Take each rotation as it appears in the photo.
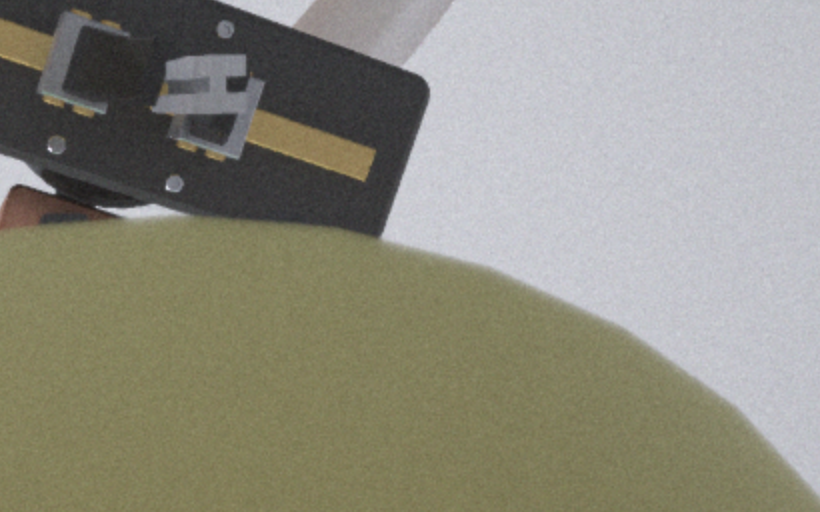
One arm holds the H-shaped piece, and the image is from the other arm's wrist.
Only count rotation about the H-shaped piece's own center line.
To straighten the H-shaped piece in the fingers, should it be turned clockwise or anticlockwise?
clockwise
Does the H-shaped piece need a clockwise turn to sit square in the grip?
yes
